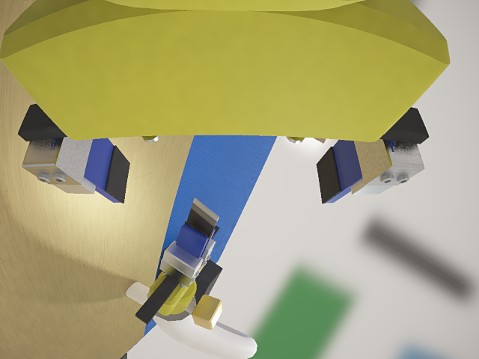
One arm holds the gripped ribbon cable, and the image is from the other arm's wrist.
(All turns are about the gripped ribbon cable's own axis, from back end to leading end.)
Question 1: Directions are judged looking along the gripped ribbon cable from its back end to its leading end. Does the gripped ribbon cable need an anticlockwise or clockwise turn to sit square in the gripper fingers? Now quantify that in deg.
clockwise, 11 degrees
